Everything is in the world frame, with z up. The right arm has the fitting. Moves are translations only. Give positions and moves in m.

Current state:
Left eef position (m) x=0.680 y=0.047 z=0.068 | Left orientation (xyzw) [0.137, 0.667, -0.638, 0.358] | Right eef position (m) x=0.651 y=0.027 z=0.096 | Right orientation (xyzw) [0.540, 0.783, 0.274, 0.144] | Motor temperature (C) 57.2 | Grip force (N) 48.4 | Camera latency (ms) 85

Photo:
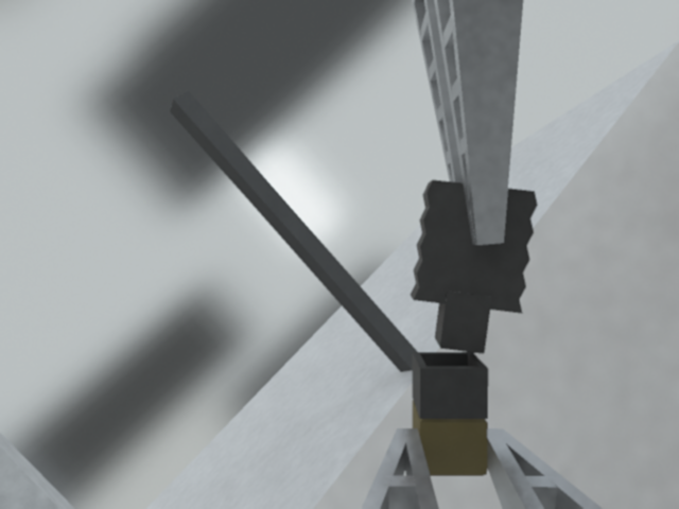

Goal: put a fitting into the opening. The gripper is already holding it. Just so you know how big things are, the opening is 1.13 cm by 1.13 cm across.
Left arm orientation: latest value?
[0.137, 0.667, -0.638, 0.358]
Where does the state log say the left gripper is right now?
x=0.680 y=0.047 z=0.068
